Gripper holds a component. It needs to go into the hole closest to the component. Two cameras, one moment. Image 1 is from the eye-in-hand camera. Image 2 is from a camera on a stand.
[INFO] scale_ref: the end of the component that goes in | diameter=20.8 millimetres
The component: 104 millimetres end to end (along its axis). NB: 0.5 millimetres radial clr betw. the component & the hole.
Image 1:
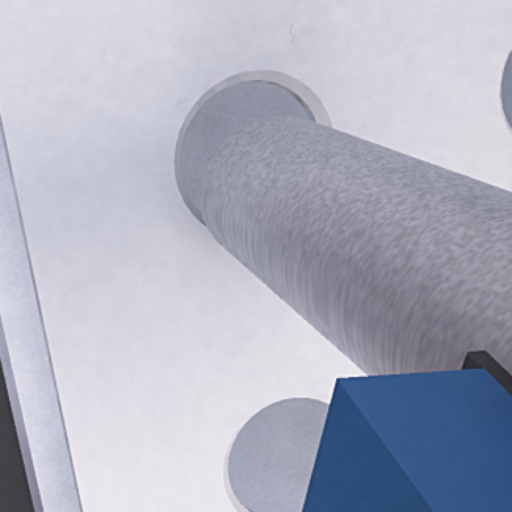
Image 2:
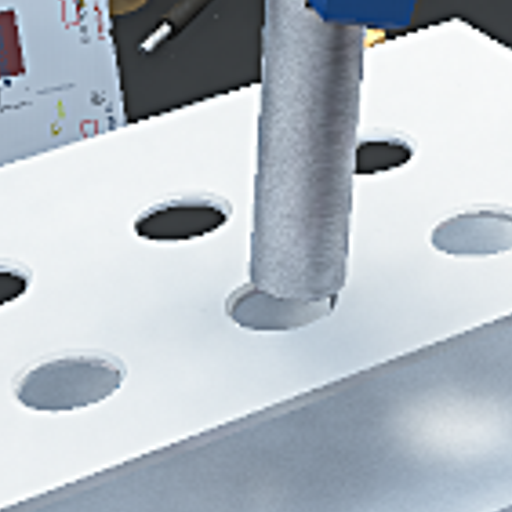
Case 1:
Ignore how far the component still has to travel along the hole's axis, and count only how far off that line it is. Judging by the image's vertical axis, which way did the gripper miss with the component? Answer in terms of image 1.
Down
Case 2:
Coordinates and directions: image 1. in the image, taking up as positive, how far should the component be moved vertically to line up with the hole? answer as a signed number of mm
+4.2 mm
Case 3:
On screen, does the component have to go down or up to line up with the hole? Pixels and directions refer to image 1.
Up
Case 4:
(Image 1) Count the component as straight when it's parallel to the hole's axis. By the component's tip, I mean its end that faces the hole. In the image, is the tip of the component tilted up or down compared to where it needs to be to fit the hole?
up
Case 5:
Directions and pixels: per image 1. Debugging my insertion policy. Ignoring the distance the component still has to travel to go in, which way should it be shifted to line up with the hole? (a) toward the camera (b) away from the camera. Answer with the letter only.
a
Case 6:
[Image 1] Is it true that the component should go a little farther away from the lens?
No
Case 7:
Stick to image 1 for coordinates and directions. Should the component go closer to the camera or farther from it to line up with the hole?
Closer
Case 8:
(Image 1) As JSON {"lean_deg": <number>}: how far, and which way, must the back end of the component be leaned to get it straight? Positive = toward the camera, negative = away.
{"lean_deg": -2}
